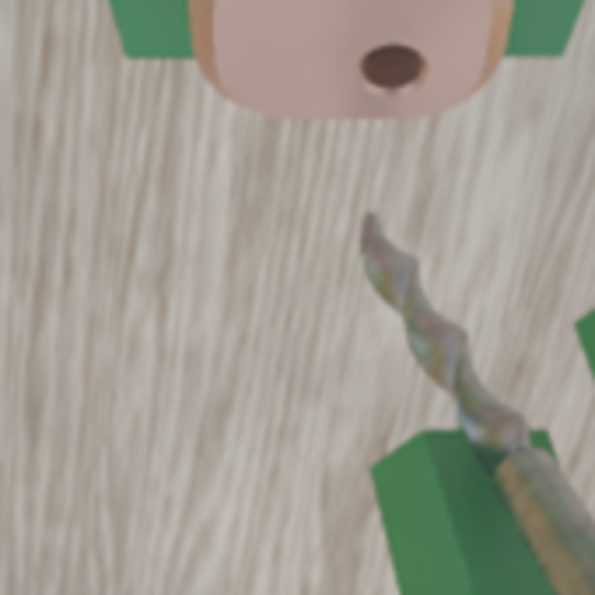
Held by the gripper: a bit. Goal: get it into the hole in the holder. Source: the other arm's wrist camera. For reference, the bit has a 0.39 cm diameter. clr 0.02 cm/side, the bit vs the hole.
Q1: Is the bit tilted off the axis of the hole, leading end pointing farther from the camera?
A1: Yes
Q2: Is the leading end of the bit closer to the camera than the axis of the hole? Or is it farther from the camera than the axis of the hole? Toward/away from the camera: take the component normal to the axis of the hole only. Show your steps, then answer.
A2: Leading end at (370,233), hole at (392,71)
Gap along the axis ≈ 5.5 mm
Pushed straight in, it lands at (368,176)
Its miss has a component of 103.5 px farther from the camera
Scale that way ≈ 9.27 px/mm
Offset = 103.5 / 9.27 = 11.2 mm
=> Farther
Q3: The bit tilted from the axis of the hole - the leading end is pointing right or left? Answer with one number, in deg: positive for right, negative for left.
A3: -16
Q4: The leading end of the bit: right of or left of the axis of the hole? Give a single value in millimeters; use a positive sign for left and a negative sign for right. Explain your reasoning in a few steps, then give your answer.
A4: Leading end at (370,233), hole at (392,71)
Gap along the axis ≈ 5.5 mm
Pushed straight in, it lands at (368,176)
Its miss has a component of 29.1 px left
Scale that way ≈ 13.62 px/mm
Offset = 29.1 / 13.62 = 2.1 mm
=> 2.1
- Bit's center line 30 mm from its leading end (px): (525,478)
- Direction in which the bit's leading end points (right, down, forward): [-0.27, -0.57, 0.78]
